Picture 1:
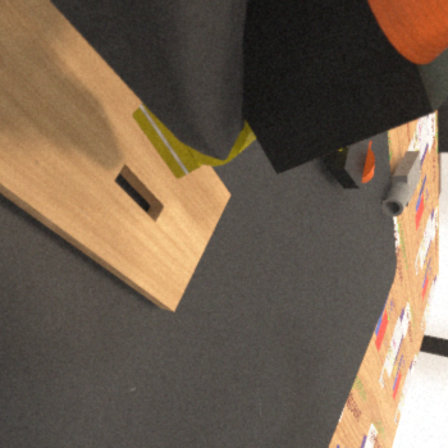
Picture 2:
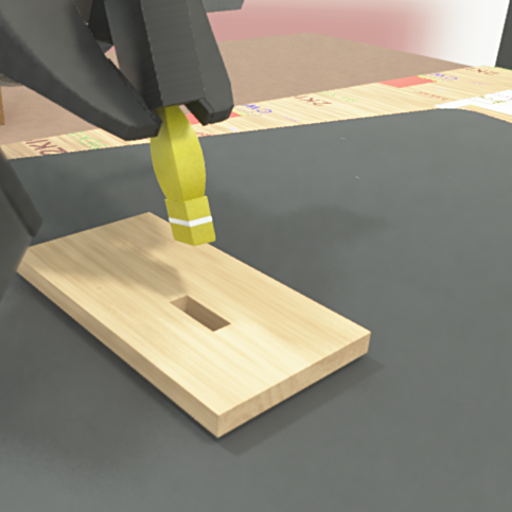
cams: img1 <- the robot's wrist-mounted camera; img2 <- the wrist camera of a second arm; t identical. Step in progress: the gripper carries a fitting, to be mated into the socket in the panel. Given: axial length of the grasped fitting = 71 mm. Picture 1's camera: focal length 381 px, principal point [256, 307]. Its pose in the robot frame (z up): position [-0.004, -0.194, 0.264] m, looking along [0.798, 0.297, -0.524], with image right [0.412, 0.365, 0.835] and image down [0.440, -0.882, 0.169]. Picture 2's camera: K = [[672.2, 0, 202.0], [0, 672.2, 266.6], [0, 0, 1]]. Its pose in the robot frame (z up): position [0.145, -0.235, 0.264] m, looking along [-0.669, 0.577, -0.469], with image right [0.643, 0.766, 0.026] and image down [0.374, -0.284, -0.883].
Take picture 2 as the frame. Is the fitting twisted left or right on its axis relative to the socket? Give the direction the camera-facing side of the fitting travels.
Left
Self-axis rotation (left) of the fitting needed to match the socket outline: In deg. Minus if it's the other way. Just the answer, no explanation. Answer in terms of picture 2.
-19
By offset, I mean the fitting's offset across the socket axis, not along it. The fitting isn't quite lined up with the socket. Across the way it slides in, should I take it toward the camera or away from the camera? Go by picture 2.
toward
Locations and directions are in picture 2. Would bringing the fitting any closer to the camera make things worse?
No
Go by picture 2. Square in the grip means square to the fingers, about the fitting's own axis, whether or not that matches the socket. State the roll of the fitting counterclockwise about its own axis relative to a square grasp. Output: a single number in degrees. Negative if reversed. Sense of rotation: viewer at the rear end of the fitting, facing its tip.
-19
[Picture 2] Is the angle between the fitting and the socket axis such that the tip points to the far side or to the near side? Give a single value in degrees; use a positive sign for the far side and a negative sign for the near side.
-16
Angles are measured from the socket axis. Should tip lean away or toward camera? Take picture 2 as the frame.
away
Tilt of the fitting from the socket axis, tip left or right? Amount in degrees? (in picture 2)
Right, 13°
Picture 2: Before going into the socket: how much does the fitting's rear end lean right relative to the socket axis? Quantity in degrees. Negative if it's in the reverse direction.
-13
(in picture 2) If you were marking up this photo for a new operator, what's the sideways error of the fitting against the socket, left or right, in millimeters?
Left, 1.6 mm
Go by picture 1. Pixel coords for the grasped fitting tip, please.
[162, 143]
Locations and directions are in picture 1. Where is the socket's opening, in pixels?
[141, 194]
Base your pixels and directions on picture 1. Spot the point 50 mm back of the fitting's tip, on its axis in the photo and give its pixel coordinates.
[351, 2]
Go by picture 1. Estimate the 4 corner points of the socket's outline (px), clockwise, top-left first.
[124, 163], [164, 206], [155, 222], [114, 181]
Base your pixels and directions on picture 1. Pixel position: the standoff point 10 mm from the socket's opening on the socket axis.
[169, 195]
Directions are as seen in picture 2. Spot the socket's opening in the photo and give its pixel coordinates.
[199, 312]
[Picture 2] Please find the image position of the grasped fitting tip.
[194, 240]
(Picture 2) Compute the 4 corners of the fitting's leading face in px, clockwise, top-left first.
[174, 240], [193, 235], [215, 240], [194, 246]
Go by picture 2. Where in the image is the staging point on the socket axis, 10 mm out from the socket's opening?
[200, 273]
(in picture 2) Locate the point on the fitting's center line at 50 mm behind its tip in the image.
[145, 15]
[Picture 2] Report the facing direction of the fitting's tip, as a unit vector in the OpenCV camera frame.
[0.21, 0.96, 0.20]
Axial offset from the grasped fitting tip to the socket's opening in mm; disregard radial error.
12.3 mm
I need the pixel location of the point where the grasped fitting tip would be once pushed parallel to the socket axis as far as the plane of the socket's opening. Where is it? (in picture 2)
[193, 287]
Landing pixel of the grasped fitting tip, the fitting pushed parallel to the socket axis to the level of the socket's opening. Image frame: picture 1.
[125, 146]
